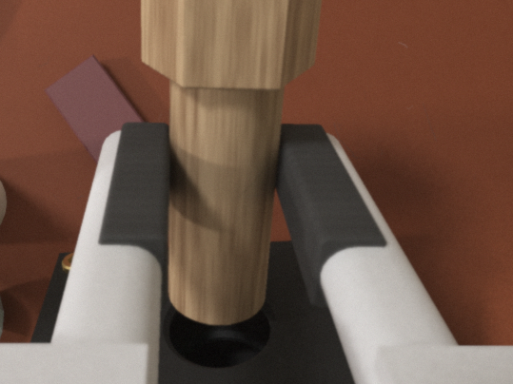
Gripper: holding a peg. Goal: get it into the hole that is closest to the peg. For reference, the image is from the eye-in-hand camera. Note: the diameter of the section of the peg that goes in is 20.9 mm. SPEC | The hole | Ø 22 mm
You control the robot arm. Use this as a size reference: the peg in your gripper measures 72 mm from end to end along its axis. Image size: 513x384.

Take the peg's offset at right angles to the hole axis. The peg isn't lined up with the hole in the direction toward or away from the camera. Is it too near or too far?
Too far
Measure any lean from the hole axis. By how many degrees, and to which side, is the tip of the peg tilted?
6° to the left
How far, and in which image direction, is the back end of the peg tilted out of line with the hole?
6° to the right
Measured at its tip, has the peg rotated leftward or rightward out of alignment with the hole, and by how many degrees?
Leftward, 6°
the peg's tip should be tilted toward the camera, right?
no
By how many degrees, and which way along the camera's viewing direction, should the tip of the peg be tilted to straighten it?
4° away from the camera
